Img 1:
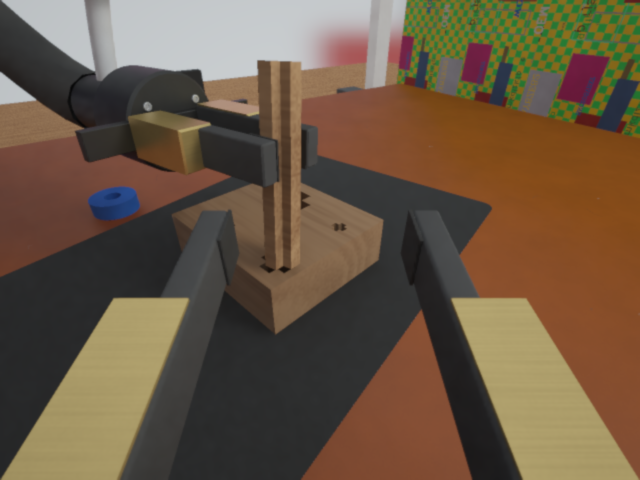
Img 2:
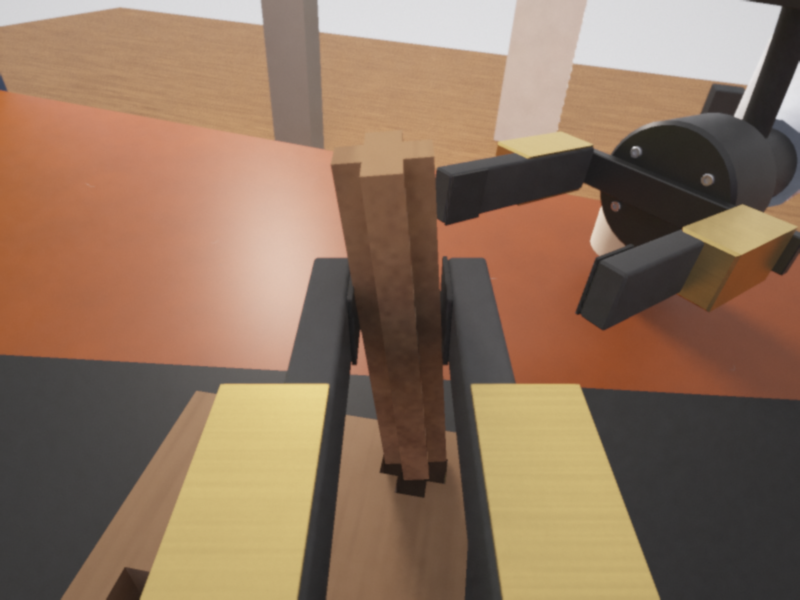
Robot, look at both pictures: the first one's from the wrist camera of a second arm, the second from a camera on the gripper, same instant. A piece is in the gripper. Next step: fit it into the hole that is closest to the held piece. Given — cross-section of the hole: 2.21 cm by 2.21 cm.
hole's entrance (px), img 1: x=278, y=261
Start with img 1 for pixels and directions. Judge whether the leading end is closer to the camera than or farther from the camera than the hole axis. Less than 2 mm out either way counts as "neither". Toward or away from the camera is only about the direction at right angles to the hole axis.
closer
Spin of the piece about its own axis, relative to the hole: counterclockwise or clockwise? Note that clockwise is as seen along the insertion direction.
counterclockwise
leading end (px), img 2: x=415, y=451
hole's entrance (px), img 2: x=414, y=466
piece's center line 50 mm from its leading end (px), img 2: x=404, y=350
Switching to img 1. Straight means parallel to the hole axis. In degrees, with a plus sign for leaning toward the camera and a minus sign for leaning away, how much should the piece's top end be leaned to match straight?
+8°
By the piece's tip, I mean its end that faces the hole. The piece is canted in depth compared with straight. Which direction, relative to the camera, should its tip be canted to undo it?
Away from the camera
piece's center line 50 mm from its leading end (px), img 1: x=281, y=180
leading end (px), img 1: x=282, y=260
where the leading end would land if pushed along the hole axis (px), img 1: x=282, y=264
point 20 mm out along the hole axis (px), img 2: x=418, y=427
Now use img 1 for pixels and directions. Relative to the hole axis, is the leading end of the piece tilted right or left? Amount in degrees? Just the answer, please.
left, 3°
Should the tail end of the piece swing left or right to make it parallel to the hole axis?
left
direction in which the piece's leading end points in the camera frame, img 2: [0.08, 0.76, 0.65]
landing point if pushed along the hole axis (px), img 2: x=415, y=456
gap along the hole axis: 2.6 mm
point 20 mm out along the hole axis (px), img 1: x=276, y=234
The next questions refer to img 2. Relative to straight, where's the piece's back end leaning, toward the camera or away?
It's leaning toward the camera.
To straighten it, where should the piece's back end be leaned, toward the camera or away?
It should be leaned away from the camera.
